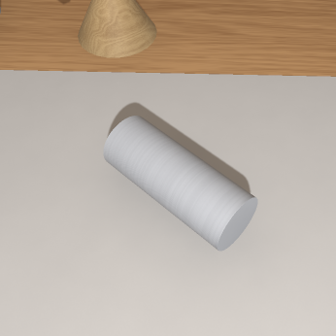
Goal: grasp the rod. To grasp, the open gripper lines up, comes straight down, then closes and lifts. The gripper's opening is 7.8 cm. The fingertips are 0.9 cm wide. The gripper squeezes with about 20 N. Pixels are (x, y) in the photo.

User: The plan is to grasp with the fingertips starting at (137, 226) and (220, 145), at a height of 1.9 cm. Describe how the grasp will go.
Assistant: It's held firmly, and lifts cleanly.
